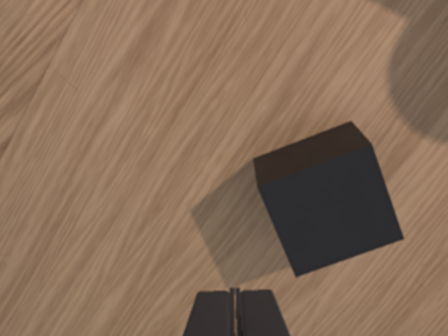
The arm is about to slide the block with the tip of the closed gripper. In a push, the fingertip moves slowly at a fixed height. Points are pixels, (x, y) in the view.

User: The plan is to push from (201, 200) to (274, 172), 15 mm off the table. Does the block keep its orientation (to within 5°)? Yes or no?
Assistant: No

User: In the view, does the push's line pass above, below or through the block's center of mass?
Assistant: Above it

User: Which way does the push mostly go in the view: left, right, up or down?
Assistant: right
